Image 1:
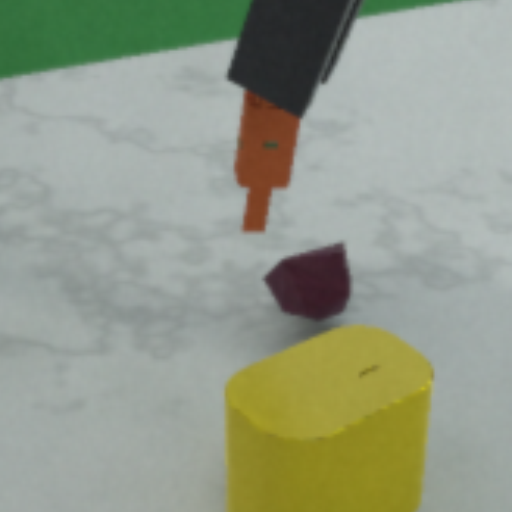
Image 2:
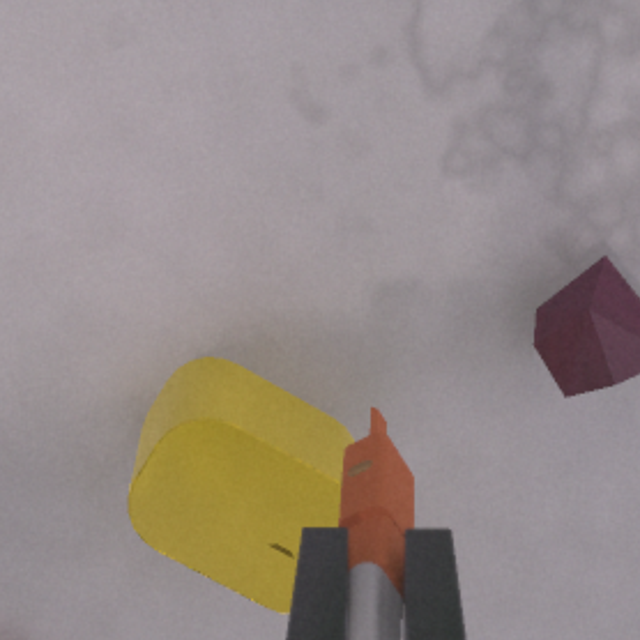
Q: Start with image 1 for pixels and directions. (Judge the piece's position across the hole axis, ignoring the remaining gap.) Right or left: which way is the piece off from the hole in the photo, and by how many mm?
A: Left, 23 mm
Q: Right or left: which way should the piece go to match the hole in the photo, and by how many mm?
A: Right, 23 mm
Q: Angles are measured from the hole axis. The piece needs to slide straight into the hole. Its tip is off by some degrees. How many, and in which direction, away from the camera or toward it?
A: 9 degrees, away from the camera.
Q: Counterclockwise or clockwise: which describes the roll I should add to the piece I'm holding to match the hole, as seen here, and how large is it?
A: Counterclockwise, 28°.
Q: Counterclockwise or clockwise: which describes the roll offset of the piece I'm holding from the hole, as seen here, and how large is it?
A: Clockwise, 28°.
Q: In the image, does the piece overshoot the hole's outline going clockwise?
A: Yes.
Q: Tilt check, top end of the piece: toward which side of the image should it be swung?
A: Left
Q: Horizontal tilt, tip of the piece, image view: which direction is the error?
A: Left
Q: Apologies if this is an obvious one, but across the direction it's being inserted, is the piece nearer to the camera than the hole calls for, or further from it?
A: further
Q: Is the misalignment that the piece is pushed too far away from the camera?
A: Yes
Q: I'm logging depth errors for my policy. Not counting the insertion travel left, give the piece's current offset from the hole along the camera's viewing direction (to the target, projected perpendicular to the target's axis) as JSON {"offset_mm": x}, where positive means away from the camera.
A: {"offset_mm": 23}
